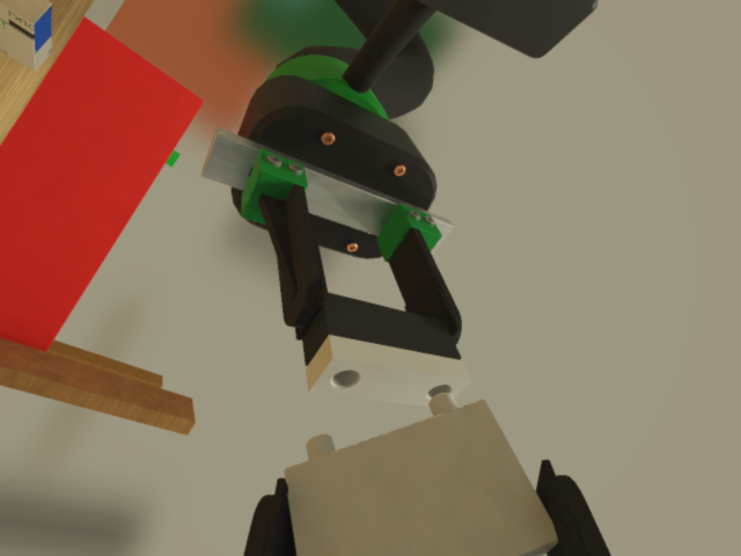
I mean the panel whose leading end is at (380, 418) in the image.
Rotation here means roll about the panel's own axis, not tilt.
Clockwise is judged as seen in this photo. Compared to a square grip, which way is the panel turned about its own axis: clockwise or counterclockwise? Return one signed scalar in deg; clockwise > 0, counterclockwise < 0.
2

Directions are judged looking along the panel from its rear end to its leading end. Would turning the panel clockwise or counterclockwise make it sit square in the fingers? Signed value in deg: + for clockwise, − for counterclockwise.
-2
